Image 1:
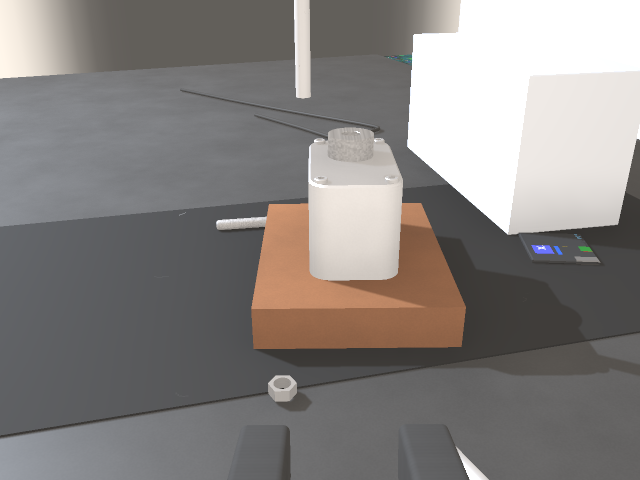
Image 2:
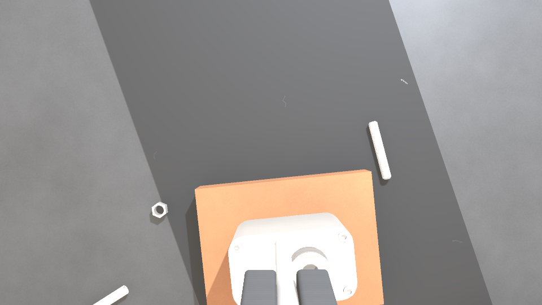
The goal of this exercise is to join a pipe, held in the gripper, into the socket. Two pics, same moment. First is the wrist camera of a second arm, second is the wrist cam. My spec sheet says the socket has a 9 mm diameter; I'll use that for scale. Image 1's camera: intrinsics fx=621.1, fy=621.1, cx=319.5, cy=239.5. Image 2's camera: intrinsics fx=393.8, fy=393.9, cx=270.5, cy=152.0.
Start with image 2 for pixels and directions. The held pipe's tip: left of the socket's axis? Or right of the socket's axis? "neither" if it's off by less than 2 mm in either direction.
left
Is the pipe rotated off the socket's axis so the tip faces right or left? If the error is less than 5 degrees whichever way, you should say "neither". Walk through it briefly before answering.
Tip at (282, 243)
50 mm back along its center line: (285, 280)
If it were straight, that would be at (284, 280)
The difference has a component of 0.7 px right
At about 2.88 px/mm, that's 0.7 / 2.88 = 0.2 mm
Its back end leans asin(0.2 / 50) = 0° that way
Answer: neither
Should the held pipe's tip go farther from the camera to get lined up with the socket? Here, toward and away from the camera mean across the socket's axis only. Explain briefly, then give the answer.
Image 2: tip at (282, 243), socket at (310, 272)
Image 1: tip at (303, 96), socket at (350, 133)
Let g be the gap along the axis, d the offset away from image 2's camera, and s the offset to the right in image 2
s ≈ -11.2 mm
In image 2 it looks -16.2 mm out along the axis: 0.33 g + 0.94 d + 0.07 s = -16.2
In image 1 it looks 16.0 mm out along the axis: 0.96 g + 0.04 d + 0.26 s = 16.0
Solving: g = 20.7 mm, d = -23.7 mm
Answer: yes
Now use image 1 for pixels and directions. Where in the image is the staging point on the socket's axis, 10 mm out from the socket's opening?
(351, 112)
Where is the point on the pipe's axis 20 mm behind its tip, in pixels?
(302, 50)
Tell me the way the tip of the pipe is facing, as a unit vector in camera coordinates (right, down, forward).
[0.01, 0.91, 0.42]
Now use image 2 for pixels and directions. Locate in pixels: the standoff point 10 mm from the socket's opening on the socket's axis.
(312, 279)
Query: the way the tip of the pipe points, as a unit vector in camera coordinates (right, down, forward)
[0.00, -0.02, 1.00]
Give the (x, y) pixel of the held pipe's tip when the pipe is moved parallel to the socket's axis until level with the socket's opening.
(281, 233)
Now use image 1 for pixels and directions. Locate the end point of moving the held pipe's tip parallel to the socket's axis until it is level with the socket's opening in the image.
(304, 141)
